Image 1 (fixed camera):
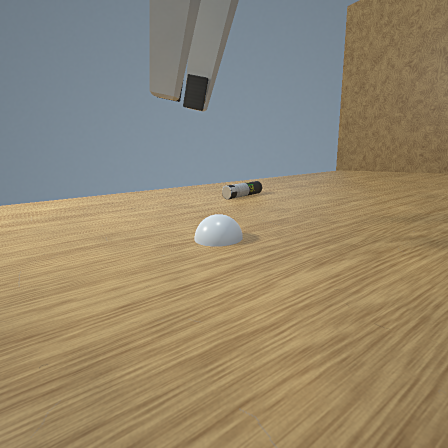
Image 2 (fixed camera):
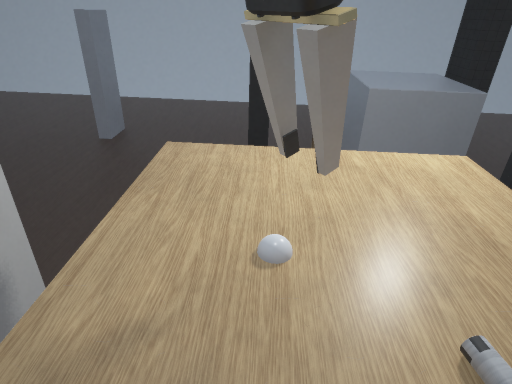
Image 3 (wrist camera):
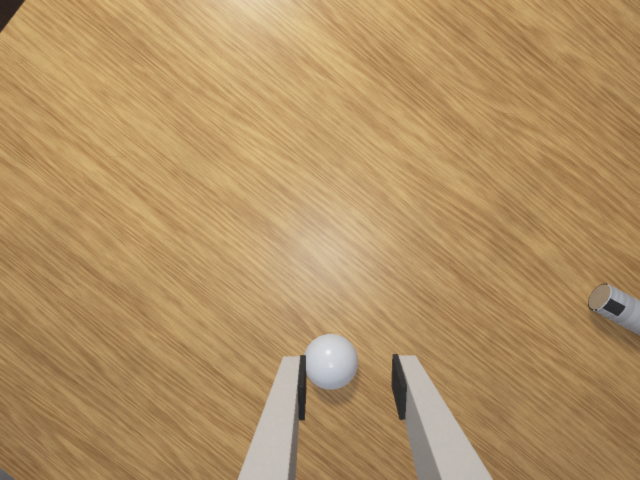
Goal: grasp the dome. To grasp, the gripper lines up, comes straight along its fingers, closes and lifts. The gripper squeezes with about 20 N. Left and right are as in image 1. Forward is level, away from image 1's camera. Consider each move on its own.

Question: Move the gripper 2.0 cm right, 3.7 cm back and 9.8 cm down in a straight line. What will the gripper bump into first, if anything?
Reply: The dome

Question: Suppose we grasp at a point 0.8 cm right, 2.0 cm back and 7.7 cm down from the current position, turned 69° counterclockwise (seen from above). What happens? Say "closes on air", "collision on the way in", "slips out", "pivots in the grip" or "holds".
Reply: slips out

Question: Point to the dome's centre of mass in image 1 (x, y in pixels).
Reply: [218, 229]

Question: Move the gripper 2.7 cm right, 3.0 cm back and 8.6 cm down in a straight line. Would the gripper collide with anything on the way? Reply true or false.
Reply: true

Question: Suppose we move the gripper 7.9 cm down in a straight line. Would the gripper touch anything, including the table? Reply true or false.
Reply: false
